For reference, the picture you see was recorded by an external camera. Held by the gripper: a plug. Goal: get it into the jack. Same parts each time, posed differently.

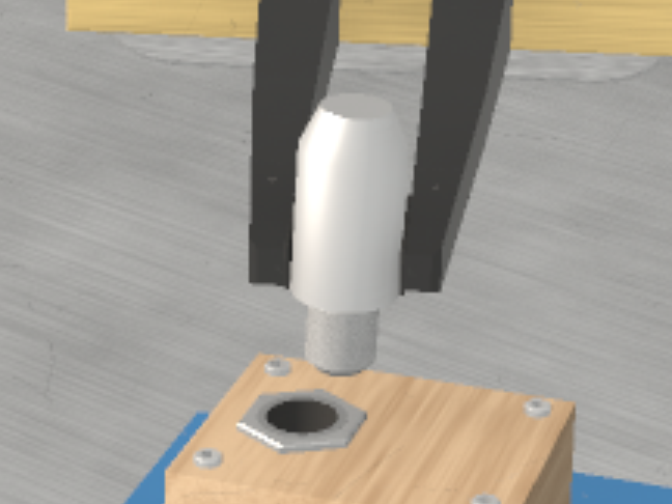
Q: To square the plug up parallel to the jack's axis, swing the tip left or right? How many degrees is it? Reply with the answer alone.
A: right, 2°
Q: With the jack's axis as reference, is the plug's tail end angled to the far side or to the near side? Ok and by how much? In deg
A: 0°
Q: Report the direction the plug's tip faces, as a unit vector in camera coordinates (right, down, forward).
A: [-0.07, 0.96, 0.27]

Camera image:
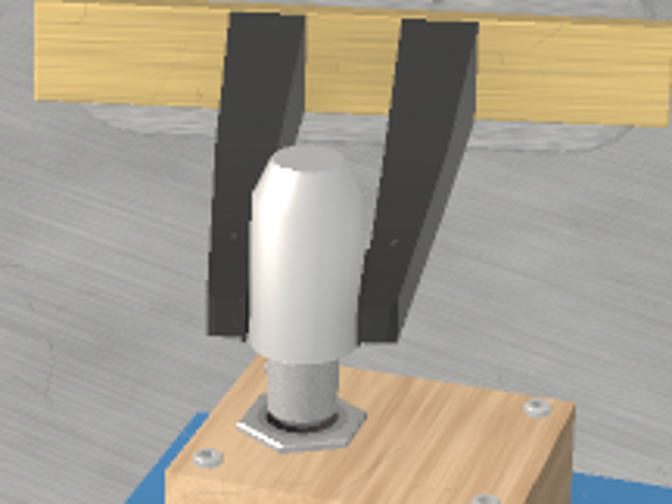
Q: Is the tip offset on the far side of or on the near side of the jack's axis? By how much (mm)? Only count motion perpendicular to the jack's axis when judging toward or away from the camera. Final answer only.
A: 0.0 mm
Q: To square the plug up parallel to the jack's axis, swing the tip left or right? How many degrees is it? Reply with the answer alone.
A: 0°
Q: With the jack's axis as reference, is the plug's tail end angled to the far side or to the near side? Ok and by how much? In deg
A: 0°
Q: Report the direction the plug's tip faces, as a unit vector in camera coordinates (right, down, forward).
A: [-0.04, 0.96, 0.27]

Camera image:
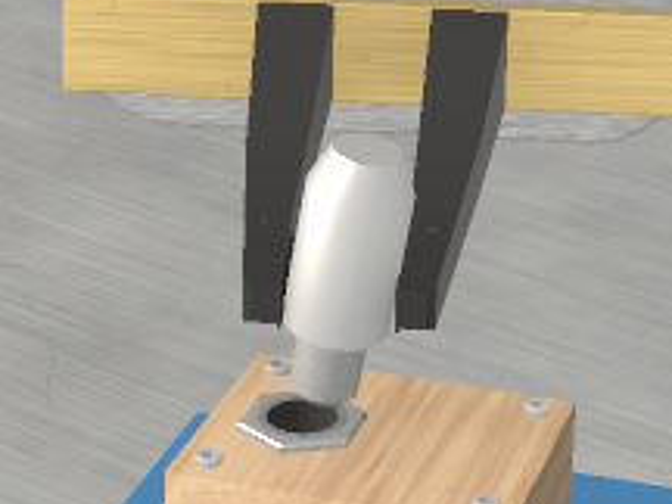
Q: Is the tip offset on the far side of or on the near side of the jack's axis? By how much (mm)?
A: far side, 3.6 mm
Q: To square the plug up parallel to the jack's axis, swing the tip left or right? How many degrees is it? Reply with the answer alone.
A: right, 8°
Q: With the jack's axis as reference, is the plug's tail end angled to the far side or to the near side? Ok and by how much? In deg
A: near side, 4°
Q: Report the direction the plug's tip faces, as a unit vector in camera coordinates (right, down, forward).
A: [-0.18, 0.93, 0.33]

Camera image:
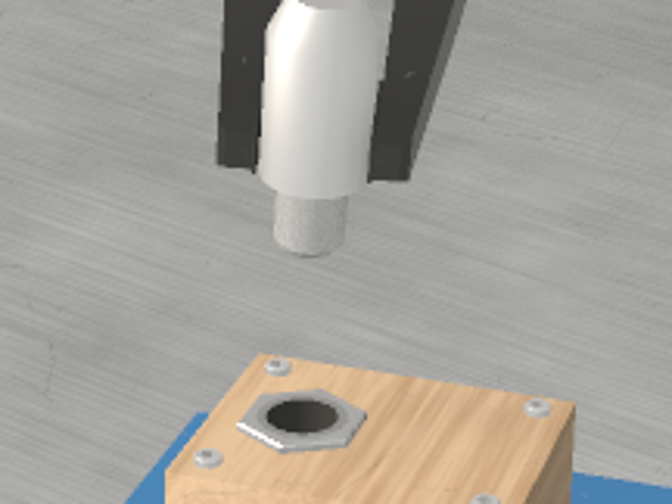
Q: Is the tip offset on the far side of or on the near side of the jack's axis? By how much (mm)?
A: far side, 3.7 mm
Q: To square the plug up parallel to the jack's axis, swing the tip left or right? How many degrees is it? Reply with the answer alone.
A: right, 2°
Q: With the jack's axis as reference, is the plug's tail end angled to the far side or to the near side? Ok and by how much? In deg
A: near side, 7°
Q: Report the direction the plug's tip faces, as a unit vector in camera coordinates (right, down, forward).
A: [-0.08, 0.92, 0.38]
